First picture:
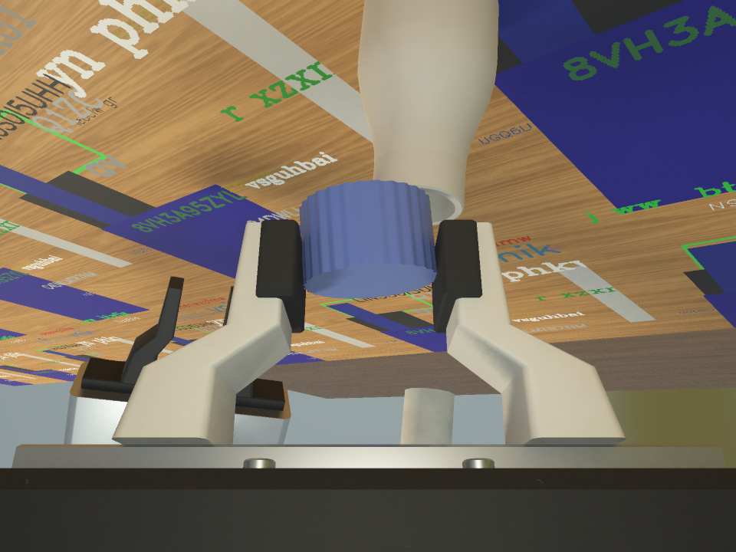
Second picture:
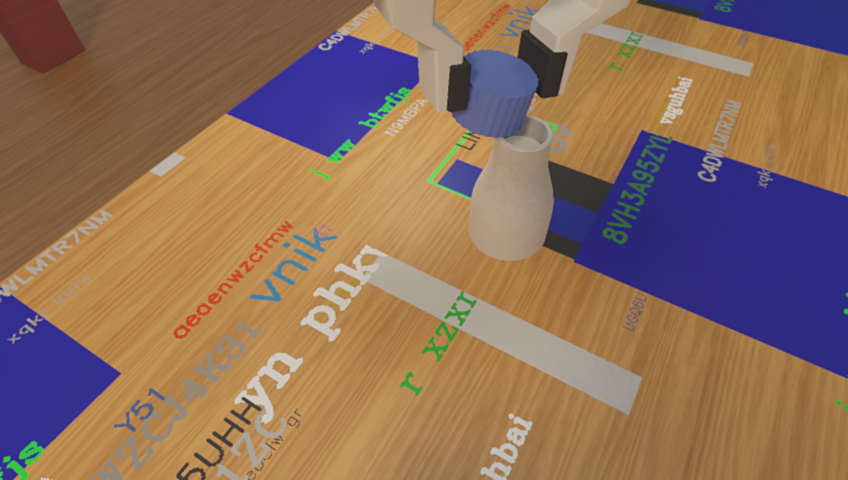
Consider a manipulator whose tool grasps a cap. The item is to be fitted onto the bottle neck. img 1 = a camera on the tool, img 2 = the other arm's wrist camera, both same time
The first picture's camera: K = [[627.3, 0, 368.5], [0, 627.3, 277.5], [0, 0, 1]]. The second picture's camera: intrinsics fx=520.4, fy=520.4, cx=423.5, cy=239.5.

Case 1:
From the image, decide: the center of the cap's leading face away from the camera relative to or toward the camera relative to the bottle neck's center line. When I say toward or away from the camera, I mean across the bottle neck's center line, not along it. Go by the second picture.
away
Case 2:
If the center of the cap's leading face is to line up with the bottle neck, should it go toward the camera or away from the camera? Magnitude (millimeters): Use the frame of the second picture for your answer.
toward, 2.4 mm
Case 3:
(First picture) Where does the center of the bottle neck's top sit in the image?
(416, 207)
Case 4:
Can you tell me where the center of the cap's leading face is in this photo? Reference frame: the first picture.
(364, 206)
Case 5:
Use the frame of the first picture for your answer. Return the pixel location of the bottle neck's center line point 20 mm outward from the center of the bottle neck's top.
(411, 288)
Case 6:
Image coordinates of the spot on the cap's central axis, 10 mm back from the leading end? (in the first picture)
(368, 250)
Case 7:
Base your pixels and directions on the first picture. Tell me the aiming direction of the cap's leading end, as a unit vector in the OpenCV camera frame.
[-0.08, -0.96, 0.26]
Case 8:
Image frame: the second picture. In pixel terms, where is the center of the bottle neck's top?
(524, 131)
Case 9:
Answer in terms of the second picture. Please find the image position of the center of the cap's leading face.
(486, 112)
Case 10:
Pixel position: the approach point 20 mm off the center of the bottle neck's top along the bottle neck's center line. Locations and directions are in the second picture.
(532, 85)
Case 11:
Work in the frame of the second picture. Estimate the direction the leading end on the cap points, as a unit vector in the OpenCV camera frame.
[-0.16, 0.62, 0.77]
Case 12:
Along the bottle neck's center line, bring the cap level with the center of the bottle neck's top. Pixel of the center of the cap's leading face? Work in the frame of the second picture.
(485, 123)
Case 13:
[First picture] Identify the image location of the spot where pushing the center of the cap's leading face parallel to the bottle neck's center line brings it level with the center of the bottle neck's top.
(366, 185)
